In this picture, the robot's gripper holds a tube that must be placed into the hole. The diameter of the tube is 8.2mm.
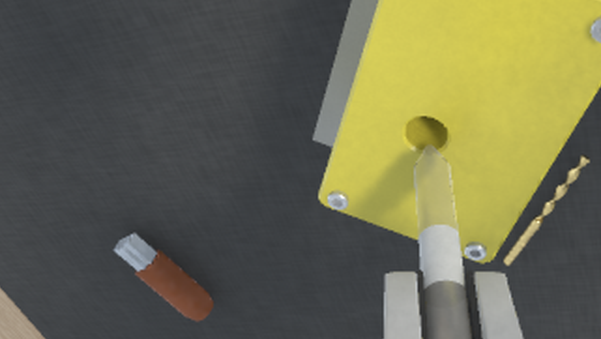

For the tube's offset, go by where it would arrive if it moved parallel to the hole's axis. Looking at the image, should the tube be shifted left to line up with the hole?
Yes
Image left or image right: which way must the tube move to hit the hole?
Image left
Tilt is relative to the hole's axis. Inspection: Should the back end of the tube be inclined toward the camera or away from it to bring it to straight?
The back end should be inclined 2° away from the camera.
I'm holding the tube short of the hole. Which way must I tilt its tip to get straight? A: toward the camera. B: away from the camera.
A
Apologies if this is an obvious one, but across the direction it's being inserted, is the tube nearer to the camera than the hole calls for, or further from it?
further
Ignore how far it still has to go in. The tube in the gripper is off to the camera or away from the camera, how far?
Away from the camera, 3.0 mm.
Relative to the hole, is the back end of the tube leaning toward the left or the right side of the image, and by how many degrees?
Toward the right side, 14 degrees
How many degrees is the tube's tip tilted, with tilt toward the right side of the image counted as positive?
-14°
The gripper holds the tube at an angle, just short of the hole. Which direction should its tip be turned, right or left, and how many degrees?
Right, 14 degrees
